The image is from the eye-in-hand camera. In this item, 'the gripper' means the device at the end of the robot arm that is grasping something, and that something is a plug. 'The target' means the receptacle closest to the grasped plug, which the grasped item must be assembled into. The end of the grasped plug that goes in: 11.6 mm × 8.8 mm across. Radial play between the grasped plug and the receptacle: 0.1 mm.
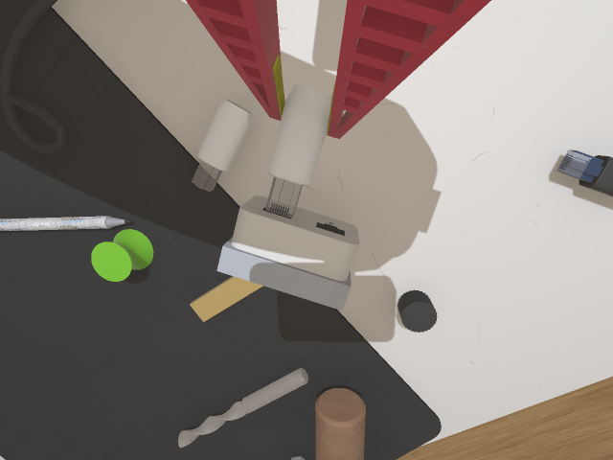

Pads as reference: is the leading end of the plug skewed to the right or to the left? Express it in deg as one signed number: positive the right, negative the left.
0
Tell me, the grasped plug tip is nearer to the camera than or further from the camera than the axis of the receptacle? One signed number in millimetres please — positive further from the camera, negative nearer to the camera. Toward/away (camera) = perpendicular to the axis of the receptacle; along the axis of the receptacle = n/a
-0.1
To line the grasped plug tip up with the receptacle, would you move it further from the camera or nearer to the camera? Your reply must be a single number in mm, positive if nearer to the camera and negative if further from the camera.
-0.1
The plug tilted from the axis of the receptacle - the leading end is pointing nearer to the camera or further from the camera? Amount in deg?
0 degrees
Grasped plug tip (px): (279, 212)
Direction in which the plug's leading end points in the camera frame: [-0.28, 0.91, 0.30]
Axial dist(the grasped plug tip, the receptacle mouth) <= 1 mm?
Yes
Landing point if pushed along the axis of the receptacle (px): (279, 213)
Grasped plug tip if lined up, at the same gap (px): (278, 212)
